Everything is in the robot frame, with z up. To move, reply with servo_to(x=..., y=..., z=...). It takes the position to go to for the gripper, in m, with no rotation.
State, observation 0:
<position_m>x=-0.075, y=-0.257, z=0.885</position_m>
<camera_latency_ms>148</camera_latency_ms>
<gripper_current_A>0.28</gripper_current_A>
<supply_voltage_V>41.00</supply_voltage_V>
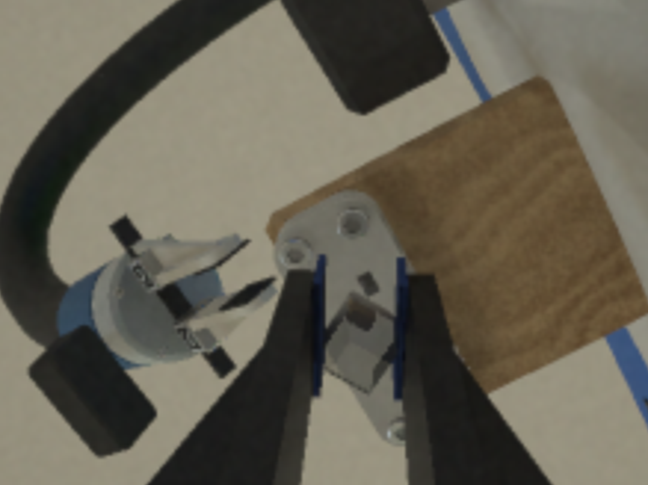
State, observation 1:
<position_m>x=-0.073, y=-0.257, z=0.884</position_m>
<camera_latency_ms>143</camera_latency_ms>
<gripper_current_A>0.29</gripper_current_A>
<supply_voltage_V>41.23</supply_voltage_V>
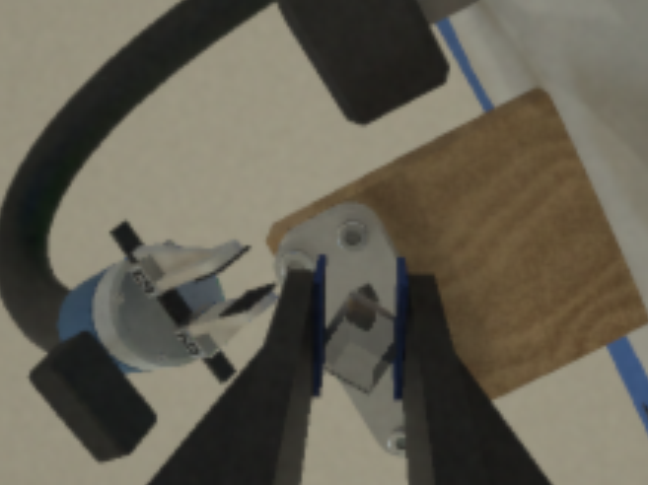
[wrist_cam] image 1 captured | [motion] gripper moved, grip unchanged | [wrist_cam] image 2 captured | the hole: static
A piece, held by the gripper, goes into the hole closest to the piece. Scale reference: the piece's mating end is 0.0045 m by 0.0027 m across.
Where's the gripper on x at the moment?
-0.073 m
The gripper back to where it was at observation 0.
servo_to(x=-0.075, y=-0.257, z=0.885)
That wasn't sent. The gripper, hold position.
servo_to(x=-0.073, y=-0.257, z=0.884)
